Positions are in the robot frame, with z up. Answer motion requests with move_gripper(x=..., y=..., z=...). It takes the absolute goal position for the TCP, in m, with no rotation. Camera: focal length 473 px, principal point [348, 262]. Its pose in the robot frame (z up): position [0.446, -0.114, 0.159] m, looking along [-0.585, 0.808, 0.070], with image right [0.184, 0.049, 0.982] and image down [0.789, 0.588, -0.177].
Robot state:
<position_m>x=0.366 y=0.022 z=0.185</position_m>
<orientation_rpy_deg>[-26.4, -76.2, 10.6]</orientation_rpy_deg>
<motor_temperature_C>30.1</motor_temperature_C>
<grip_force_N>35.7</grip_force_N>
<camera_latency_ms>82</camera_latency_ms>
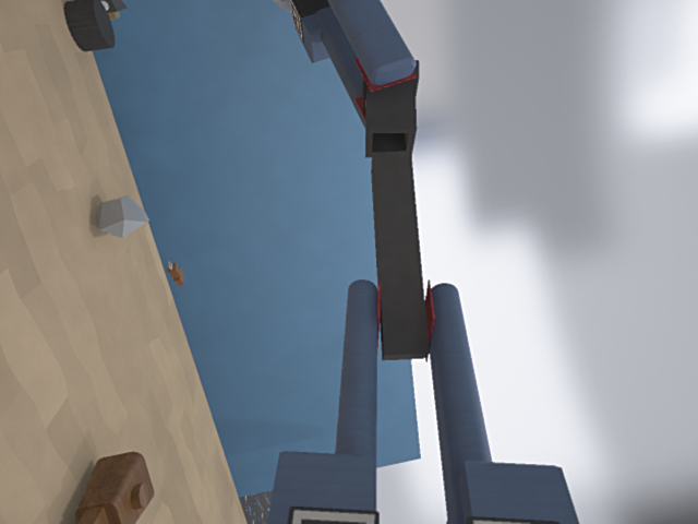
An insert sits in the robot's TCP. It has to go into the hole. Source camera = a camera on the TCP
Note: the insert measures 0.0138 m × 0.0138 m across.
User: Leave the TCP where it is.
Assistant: move_gripper(x=0.366, y=0.022, z=0.185)
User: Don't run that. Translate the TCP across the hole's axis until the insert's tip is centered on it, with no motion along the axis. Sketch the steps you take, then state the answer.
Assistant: Now at x=0.366 y=0.022 z=0.185
Move by x=-0.003 y=0.013 z=0.001
x: 0.366 - 0.003 = 0.363
y: 0.022 + 0.013 = 0.035
z: 0.185 + 0.001 = 0.186
Answer: move_gripper(x=0.363, y=0.035, z=0.186)
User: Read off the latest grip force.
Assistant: 35.7 N
